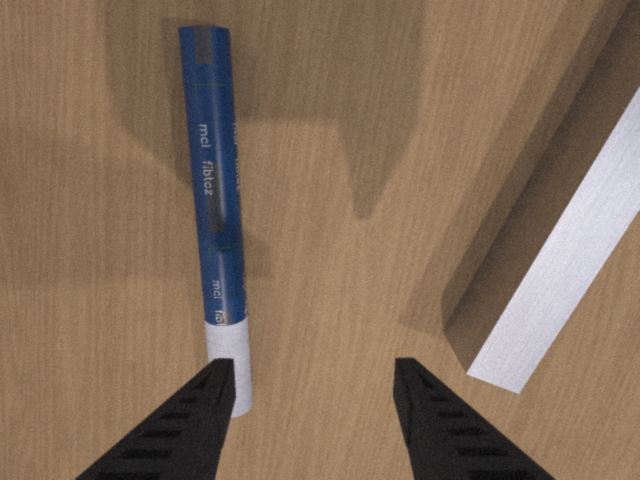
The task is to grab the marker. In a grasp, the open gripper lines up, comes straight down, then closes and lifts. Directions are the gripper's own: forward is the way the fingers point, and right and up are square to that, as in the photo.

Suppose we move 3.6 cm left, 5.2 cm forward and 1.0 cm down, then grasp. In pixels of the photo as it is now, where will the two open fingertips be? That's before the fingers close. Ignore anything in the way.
(164, 318) and (275, 318)

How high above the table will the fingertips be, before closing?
0.9 cm

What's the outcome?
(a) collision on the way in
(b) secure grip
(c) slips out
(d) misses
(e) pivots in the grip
b

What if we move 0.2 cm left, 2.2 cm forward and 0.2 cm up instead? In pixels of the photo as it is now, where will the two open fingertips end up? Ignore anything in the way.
(241, 329) and (376, 329)

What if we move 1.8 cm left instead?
(165, 378) and (324, 377)

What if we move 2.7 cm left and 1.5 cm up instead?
(125, 326) and (290, 325)

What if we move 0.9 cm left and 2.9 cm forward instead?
(222, 324) and (351, 324)
